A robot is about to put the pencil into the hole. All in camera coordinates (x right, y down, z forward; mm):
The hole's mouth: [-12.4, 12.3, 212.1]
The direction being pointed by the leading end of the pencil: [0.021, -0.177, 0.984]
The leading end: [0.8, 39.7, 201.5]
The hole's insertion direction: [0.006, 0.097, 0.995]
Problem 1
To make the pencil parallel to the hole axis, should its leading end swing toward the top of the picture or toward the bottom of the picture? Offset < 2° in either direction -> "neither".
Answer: Down
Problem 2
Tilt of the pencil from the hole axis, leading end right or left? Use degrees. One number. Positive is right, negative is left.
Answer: 1
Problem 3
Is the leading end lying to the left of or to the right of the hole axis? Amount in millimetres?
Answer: Right, 13.3 mm
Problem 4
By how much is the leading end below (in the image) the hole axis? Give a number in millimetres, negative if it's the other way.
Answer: 28.3
